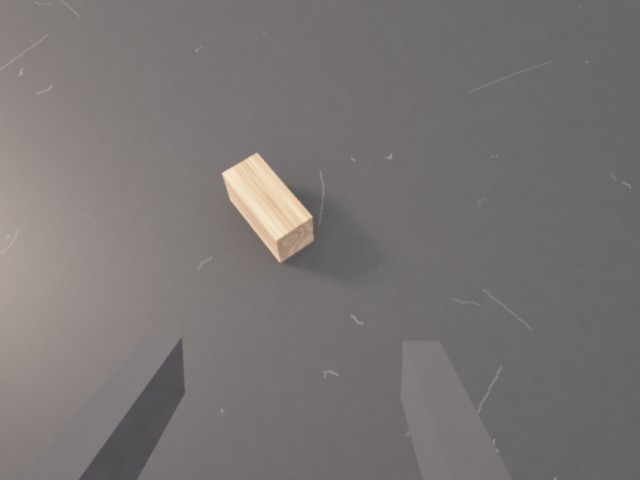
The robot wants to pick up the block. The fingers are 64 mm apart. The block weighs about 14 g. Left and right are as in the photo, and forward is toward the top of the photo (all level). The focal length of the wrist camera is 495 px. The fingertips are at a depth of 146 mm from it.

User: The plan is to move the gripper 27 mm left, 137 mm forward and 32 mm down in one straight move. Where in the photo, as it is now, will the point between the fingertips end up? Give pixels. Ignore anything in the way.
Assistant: (247, 95)

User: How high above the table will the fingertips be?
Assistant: 44 mm

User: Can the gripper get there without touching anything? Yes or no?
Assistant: Yes
